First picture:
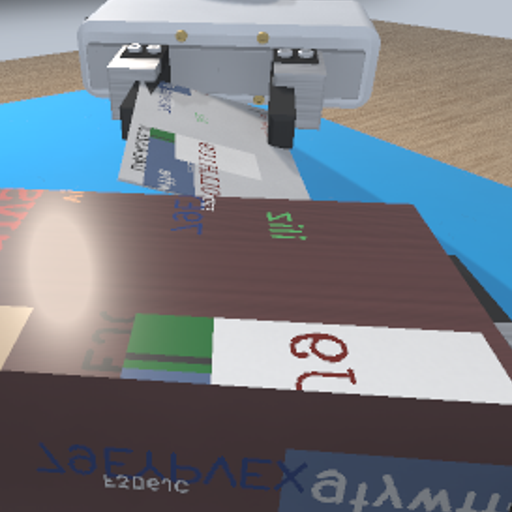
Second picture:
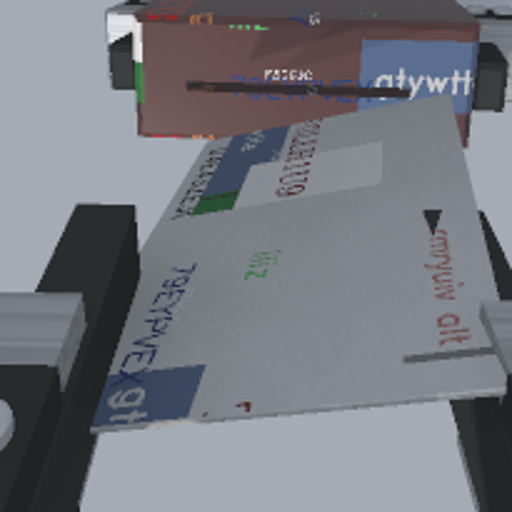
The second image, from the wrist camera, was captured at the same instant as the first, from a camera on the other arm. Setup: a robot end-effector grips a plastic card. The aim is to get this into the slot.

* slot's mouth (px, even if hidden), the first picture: (190, 252)
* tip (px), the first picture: (222, 205)
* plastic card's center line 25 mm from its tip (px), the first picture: (216, 162)
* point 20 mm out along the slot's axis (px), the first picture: (196, 209)
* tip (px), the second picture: (323, 119)
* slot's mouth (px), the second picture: (297, 89)
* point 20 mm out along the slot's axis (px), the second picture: (294, 114)
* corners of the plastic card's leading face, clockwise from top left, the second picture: (213, 139), (442, 94), (443, 98), (214, 143)
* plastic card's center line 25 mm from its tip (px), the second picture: (312, 168)
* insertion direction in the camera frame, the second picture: [0.08, -0.30, 0.95]
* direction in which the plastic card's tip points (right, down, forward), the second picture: [0.16, -0.35, 0.92]
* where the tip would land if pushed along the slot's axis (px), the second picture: (323, 91)
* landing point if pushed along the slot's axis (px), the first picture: (220, 253)
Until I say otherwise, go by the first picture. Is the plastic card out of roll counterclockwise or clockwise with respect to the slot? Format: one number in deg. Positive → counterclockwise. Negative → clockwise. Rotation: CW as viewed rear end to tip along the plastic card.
16
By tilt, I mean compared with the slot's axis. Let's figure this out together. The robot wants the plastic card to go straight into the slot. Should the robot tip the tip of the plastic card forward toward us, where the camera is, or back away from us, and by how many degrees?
Forward toward us, 3 degrees.
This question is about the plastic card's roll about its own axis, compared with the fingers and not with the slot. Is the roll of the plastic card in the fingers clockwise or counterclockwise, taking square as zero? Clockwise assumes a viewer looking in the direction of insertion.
counterclockwise
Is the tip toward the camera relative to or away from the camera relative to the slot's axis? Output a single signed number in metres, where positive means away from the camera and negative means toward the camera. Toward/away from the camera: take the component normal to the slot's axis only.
-0.0004
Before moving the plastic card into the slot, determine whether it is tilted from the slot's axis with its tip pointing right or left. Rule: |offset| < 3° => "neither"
right
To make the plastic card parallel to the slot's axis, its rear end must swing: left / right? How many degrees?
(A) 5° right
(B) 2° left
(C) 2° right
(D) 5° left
A
